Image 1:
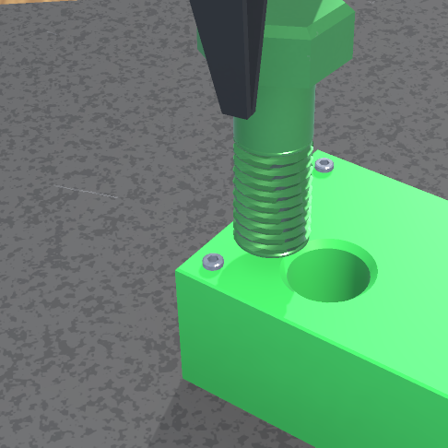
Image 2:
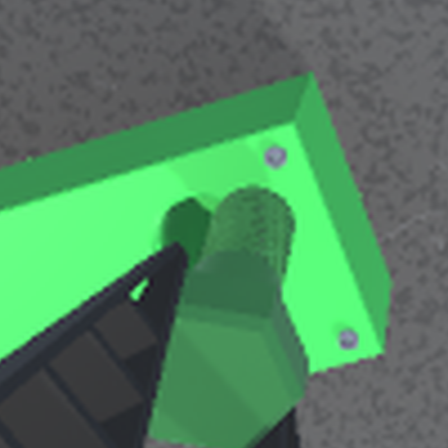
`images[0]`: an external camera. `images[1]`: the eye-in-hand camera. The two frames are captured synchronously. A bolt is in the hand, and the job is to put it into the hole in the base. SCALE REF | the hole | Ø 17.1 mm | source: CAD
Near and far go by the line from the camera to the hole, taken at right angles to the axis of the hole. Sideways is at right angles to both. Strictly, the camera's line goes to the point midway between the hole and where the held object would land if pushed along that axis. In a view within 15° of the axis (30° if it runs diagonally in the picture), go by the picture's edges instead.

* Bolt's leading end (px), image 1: (271, 236)
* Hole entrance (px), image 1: (328, 269)
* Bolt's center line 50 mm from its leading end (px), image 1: (275, 13)
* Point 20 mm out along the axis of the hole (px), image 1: (331, 190)
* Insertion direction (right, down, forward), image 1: [-0.03, 0.81, 0.59]
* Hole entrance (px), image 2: (200, 239)
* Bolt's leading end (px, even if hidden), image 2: (255, 221)
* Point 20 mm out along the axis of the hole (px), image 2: (177, 288)
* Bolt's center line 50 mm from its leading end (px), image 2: (210, 374)
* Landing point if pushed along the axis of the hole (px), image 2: (258, 213)
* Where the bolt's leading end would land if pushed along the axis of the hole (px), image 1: (271, 251)

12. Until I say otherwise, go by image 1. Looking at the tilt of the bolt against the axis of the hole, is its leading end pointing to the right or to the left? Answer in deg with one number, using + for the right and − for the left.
-0.9

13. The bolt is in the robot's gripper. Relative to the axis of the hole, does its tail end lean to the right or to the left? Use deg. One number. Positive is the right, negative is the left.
0.9

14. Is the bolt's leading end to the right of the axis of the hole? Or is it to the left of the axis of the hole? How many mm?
Left, 12 mm

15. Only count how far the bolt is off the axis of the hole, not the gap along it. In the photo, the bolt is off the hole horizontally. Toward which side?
The left side

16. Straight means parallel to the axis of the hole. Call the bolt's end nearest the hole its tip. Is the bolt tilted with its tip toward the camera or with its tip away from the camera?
It's tilted 2.7° with its tip toward the camera.

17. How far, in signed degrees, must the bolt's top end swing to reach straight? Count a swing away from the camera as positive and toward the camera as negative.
-2.7°

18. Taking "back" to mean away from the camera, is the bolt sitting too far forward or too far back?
too far back

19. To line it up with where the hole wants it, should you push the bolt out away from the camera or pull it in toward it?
Pull in

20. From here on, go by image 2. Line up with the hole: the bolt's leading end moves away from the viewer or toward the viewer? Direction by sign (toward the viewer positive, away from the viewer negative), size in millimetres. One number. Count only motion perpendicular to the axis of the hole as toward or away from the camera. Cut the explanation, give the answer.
-10

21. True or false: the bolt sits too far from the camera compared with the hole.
False

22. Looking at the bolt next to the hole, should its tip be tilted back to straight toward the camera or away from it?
Its tip should be tilted back away from the camera.

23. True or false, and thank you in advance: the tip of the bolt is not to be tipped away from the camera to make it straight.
False
